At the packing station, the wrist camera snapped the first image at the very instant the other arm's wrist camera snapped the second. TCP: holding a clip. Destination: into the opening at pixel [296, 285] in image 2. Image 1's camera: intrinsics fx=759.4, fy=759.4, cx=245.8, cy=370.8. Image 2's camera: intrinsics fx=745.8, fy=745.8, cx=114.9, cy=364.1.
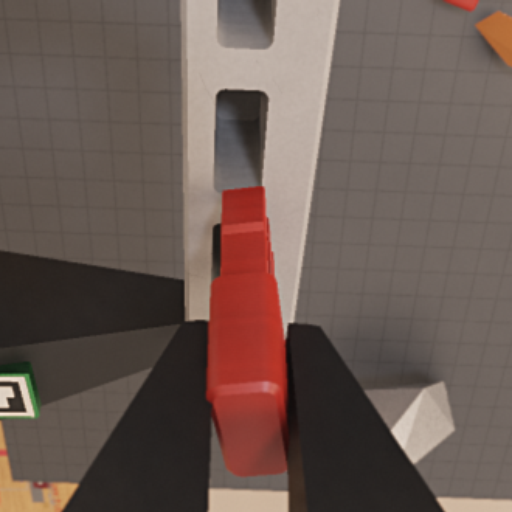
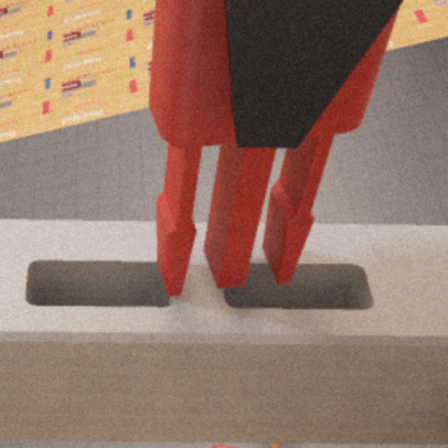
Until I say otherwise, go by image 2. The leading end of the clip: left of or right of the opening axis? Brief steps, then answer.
Tip at (222, 270), opening at (296, 285)
Gap along the axis ≈ 0.2 mm
Pushed straight in, it lands at (222, 271)
Its miss has a component of 75.0 px left
Scale that way ≈ 7.2 px/mm
Offset = 75.0 / 7.2 = 10.4 mm
Final answer: left
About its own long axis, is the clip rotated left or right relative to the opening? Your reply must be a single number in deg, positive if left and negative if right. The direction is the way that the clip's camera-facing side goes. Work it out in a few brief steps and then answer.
Across its tip, its midline runs from (162, 276) to (282, 263)
Matched to the opening, that would run from (160, 268) to (284, 271)
So it's rolled about 10° right
Final answer: -10
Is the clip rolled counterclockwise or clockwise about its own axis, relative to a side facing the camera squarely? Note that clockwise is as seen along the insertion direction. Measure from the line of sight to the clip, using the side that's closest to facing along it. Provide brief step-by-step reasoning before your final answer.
Across its tip, its midline runs from (162, 276) to (282, 263)
Square to the camera, that would run from (161, 259) to (285, 281)
So it's rolled about 23° counterclockwise
Final answer: counterclockwise
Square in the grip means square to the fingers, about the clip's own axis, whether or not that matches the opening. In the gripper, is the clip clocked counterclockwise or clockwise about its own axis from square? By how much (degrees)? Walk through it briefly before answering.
Across its tip, its midline runs from (162, 276) to (282, 263)
Square in the fingers, that would run from (160, 268) to (284, 271)
So it's rolled about 10° counterclockwise
Final answer: 10 deg counterclockwise
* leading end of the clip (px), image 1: (249, 225)
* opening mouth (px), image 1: (233, 264)
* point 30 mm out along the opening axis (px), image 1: (232, 380)
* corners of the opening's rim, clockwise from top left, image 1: (212, 222), (258, 224), (252, 301), (210, 300)
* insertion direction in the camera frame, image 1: [0.00, -0.76, 0.64]
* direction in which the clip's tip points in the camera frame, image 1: [-0.01, -0.77, 0.64]
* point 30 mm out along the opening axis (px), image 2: (354, 93)
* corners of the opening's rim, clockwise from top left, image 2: (220, 262), (363, 264), (376, 310), (225, 308)
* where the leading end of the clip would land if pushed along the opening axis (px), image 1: (249, 224)
